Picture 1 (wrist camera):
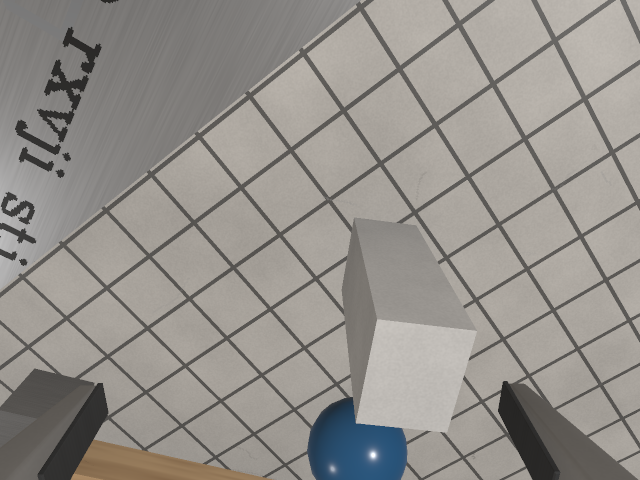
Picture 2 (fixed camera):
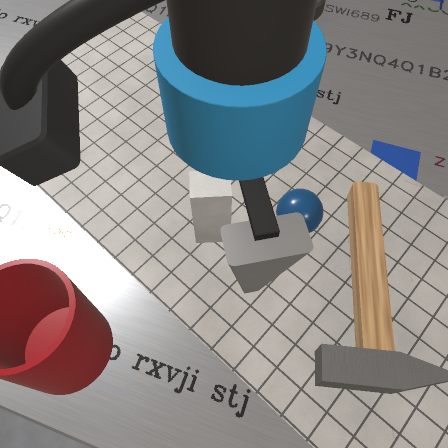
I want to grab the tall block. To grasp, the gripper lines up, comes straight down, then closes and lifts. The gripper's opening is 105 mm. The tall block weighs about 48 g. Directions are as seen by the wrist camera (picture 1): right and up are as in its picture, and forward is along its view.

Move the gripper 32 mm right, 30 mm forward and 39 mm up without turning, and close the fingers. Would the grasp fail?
No
